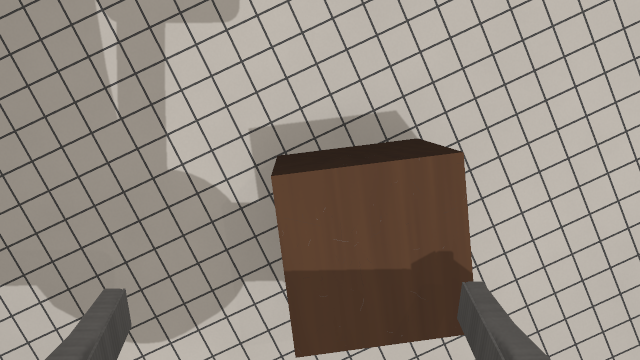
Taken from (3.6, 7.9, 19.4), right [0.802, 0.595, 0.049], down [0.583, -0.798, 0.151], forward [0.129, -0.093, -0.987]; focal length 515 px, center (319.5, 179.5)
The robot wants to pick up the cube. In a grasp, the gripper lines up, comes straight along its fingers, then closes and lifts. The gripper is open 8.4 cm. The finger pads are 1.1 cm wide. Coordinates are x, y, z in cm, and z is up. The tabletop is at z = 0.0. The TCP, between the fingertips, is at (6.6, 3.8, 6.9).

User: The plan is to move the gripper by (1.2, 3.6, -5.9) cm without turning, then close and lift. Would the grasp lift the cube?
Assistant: Yes.

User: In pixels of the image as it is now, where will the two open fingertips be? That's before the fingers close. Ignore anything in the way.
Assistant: (265, 182) and (494, 179)

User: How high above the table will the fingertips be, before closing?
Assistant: 1.0 cm
